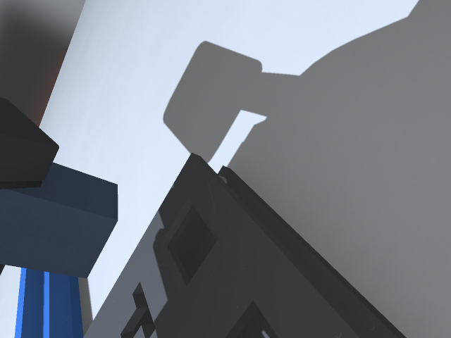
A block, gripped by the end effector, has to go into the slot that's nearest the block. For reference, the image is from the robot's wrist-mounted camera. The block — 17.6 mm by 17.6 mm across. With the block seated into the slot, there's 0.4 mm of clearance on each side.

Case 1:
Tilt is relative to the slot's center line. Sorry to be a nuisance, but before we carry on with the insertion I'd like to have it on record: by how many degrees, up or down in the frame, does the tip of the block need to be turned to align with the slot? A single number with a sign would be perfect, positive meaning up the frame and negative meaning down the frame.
+6.0°
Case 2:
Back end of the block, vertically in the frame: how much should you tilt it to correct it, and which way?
6.0°, down
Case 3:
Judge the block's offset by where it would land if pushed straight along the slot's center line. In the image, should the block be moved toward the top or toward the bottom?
Bottom
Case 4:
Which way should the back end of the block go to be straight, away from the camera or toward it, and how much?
Toward the camera, 9.6 degrees.
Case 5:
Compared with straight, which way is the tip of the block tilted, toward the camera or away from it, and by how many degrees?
Toward the camera, 9.6°
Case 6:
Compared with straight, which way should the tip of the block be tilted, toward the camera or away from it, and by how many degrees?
Away from the camera, 9.6°
